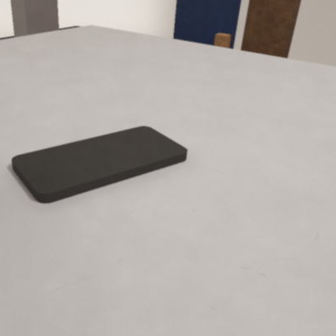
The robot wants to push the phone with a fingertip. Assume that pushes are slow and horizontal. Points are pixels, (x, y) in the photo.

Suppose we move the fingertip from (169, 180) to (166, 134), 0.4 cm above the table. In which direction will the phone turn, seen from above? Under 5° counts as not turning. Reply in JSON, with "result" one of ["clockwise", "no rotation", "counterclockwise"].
{"result": "counterclockwise"}
